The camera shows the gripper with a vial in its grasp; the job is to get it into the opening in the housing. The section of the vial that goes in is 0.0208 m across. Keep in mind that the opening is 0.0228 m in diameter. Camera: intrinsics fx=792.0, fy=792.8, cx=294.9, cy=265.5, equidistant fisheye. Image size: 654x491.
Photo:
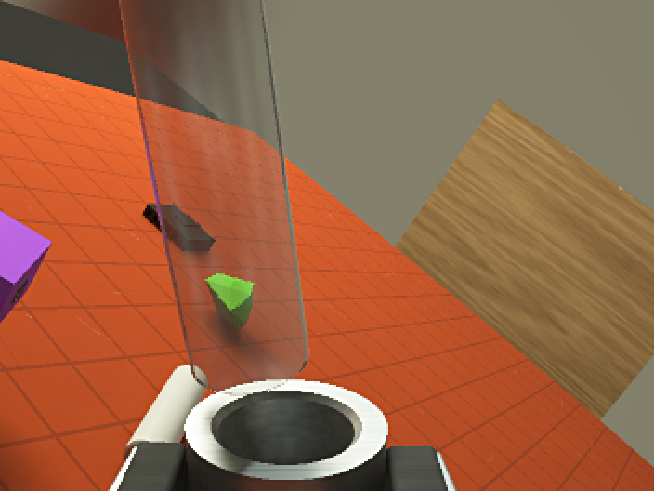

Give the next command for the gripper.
Tilt the vial's rear end 7° right and 8° farther from the camera, pivoting on its tip. Move the vial 6 mm right and 10 mm closer to the camera. Then slide it straight in.
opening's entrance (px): (286, 424)
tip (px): (250, 363)
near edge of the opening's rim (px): (288, 460)
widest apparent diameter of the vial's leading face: 107 px
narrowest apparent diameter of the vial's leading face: 57 px
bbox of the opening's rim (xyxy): [218, 393, 355, 460]
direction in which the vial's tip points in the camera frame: [0.12, 0.89, 0.43]
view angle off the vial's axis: 58°
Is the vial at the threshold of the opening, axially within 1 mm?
no
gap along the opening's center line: 7 mm
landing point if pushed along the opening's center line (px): (251, 397)
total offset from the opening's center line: 12 mm
